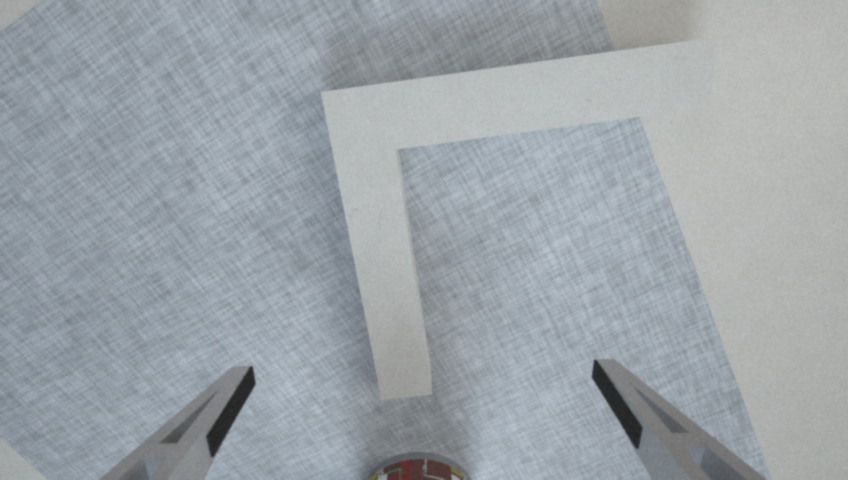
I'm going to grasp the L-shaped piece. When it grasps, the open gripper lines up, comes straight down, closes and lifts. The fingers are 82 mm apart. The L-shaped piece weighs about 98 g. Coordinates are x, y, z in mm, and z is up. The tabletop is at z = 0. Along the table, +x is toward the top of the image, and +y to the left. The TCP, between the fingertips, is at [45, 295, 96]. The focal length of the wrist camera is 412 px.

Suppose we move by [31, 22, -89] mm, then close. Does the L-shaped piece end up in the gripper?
Yes.
